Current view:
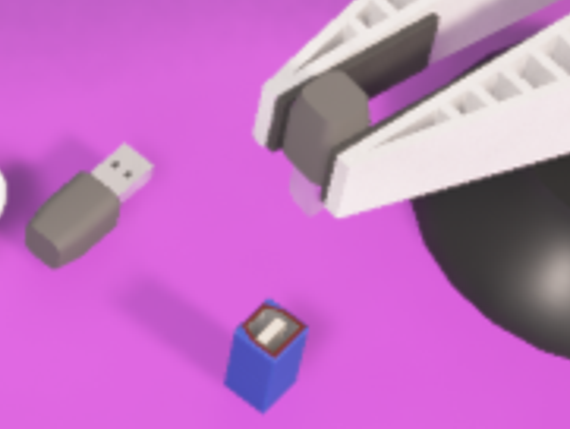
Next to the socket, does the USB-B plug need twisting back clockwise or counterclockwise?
counterclockwise

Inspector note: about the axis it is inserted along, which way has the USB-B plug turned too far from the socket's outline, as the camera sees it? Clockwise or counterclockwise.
clockwise

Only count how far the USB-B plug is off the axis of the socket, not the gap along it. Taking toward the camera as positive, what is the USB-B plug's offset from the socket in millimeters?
4.0 mm

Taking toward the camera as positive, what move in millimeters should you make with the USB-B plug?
-4.0 mm

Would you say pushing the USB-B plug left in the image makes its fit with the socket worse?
No

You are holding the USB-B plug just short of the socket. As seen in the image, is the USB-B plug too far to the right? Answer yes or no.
Yes

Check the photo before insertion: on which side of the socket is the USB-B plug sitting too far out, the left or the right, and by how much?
The right, 2.2 mm
